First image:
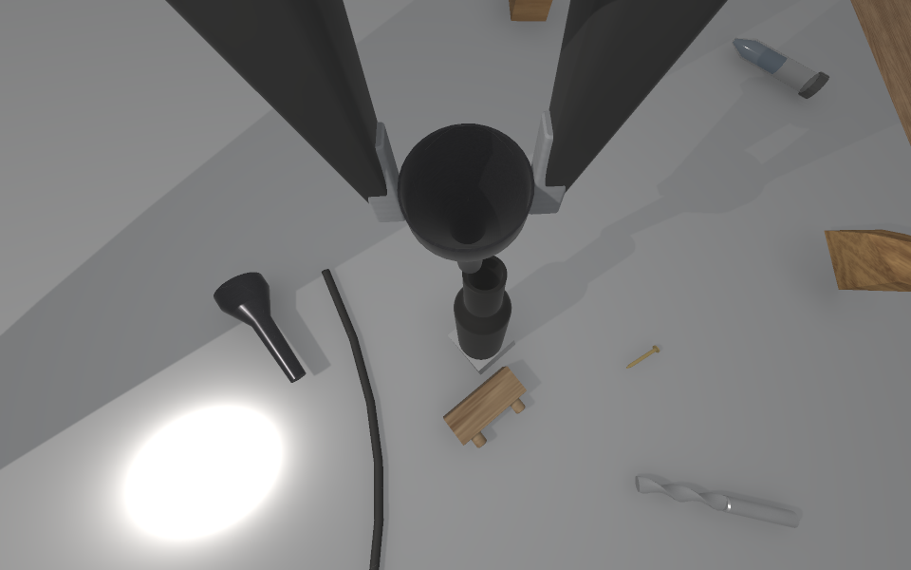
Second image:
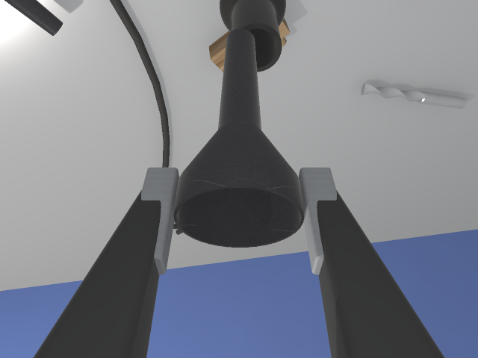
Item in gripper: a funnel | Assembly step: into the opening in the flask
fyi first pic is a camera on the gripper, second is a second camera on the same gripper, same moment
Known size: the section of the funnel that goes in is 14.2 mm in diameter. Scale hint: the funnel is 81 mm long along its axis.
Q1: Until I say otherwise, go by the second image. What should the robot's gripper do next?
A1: Tilt the funnel's rear end 11° towards the camera, pivoting on its tip. Move the funnel 6 mm right and 5 mm away from the camera. Then guide it straight in.
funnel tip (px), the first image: (469, 261)
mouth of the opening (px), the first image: (484, 273)
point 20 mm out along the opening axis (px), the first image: (485, 254)
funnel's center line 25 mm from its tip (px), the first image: (468, 246)
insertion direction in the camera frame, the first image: [0.06, 0.37, 0.93]
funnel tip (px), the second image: (240, 41)
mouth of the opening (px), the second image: (256, 49)
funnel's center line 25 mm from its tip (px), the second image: (240, 83)
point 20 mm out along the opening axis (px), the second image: (258, 72)
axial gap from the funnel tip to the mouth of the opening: 3 mm
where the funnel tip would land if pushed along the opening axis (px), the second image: (240, 37)
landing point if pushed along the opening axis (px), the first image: (469, 264)
